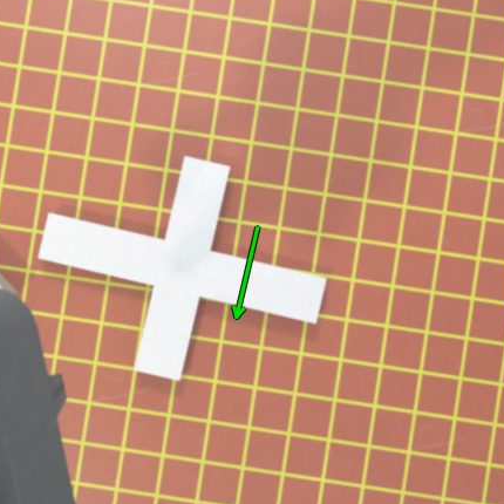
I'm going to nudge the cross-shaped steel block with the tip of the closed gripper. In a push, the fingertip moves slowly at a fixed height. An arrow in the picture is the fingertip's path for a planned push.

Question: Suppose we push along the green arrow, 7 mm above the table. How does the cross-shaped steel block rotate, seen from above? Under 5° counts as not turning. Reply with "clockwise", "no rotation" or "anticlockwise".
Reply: clockwise
